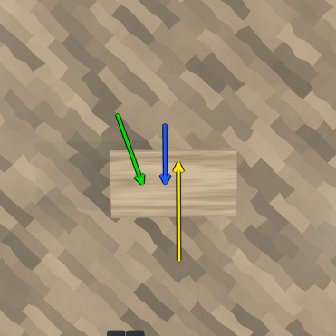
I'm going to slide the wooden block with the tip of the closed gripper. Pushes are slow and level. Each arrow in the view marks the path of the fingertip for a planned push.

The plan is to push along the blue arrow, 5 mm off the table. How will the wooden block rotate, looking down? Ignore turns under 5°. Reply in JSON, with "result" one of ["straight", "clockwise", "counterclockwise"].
{"result": "straight"}
